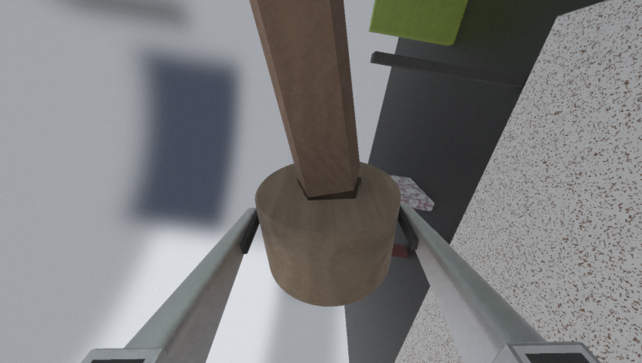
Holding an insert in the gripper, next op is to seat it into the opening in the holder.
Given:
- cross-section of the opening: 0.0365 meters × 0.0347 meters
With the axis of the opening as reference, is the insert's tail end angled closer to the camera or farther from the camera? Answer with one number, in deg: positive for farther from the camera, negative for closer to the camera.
-2

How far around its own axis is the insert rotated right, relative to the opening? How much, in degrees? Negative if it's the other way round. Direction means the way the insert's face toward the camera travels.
0

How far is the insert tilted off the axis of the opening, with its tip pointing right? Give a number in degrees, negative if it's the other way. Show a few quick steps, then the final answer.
Tip at (329, 178)
50 mm back along its center line: (309, 73)
If it were straight, that would be at (326, 71)
The difference has a component of 17.1 px left
At about 2.44 px/mm, that's 17.1 / 2.44 = 7.0 mm
Its tail end leans asin(7.0 / 50) = 8° that way, so its tip points right
Answer: +8

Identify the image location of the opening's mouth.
(330, 182)

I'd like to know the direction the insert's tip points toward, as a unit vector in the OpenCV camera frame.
[0.17, 0.84, 0.51]

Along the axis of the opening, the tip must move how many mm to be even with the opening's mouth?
4.6 mm

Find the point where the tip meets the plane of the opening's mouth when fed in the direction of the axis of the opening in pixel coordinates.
(329, 185)

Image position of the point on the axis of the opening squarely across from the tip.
(330, 175)
